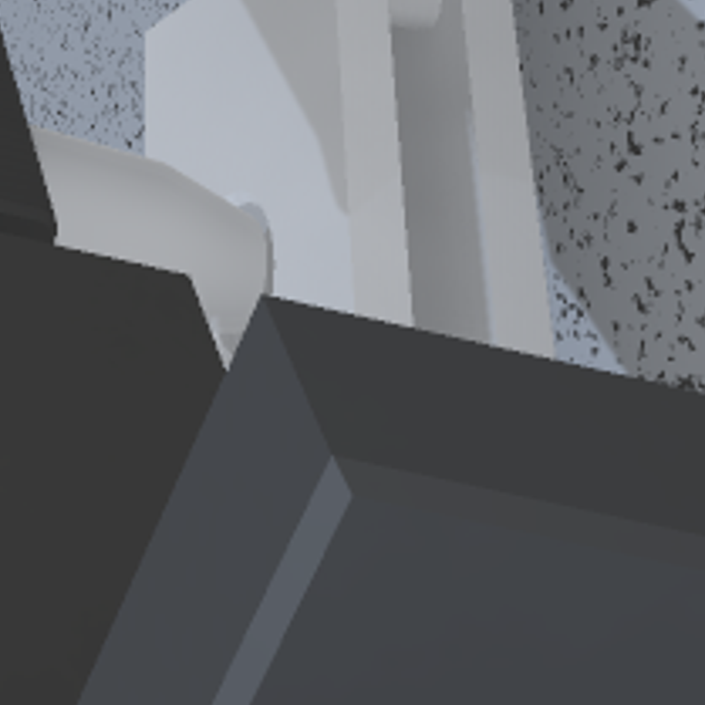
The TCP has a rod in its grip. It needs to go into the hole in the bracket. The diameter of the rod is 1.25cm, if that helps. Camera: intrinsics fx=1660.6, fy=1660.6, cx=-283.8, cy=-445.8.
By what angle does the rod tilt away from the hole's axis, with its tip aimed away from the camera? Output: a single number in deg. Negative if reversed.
0
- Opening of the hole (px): [234, 276]
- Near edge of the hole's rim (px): [268, 284]
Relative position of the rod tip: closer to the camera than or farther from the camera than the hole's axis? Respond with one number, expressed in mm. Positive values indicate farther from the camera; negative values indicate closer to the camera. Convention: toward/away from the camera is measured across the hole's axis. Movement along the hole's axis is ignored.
-23.7
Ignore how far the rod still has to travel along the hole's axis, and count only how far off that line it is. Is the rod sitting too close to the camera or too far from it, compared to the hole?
Too close
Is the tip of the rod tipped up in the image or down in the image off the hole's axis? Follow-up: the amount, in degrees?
Down, 3°
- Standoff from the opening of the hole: 11.0 mm
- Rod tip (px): [240, 272]
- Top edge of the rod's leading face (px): [248, 214]
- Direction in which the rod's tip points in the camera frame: [0.96, 0.29, 0.06]
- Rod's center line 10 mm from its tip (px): [116, 237]
